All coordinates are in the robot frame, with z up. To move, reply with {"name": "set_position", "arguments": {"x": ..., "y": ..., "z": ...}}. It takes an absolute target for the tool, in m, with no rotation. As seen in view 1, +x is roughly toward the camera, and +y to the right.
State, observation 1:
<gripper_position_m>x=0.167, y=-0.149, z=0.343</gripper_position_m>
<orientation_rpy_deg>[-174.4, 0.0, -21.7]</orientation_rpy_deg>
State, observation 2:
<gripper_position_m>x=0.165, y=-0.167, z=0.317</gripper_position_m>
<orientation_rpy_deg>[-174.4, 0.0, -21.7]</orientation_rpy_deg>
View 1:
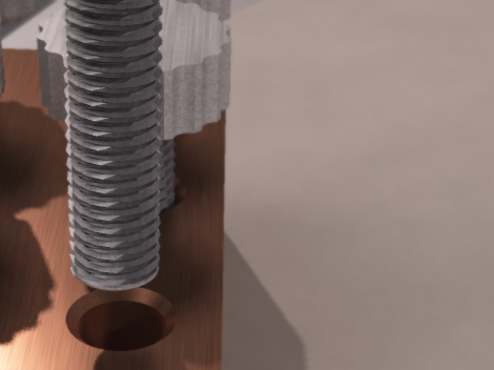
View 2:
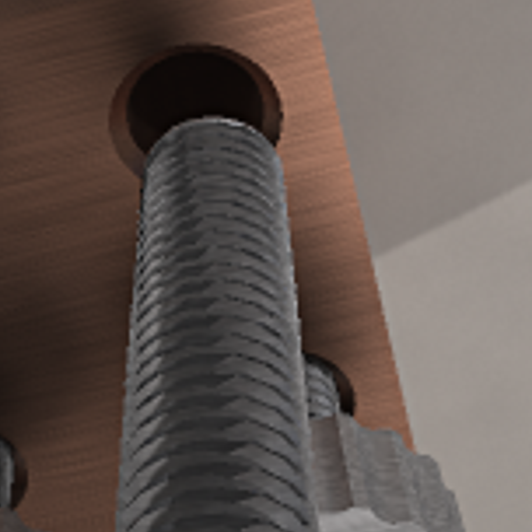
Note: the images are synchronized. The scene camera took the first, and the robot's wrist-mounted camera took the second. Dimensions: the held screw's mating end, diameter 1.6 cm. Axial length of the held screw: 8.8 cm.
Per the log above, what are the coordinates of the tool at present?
x=0.165, y=-0.167, z=0.317
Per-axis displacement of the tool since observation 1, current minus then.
x=-0.002, y=-0.018, z=-0.026
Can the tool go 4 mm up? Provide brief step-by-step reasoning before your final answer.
Now at x=0.165, y=-0.167, z=0.317
Move by x=0.000, y=0.000, z=0.004
x: 0.165 + 0.000 = 0.165
y: -0.167 + 0.000 = -0.167
z: 0.317 + 0.004 = 0.321
So: {"name": "set_position", "arguments": {"x": 0.165, "y": -0.167, "z": 0.321}}
